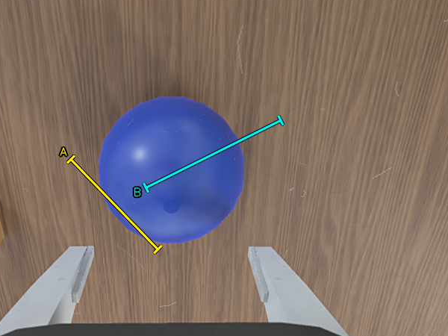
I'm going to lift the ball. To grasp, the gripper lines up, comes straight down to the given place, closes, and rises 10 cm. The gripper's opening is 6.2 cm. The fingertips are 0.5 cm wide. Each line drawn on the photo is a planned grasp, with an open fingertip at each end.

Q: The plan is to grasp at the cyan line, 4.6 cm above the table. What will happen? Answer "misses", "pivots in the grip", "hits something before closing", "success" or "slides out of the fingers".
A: hits something before closing
